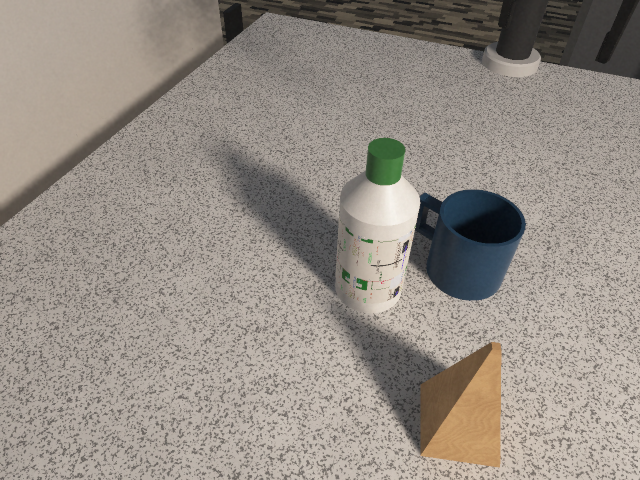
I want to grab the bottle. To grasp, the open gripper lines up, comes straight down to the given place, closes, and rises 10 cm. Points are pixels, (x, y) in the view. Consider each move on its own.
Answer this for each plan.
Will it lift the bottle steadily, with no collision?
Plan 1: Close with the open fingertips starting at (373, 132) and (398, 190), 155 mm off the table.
Yes
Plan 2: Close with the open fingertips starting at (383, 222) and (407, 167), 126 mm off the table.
No
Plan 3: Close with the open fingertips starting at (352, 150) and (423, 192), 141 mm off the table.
Yes
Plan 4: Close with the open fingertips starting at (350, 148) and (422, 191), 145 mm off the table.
Yes
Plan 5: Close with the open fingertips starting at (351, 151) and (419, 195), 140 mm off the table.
Yes
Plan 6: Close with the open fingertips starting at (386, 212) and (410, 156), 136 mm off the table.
No
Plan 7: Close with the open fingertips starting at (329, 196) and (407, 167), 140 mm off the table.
Yes
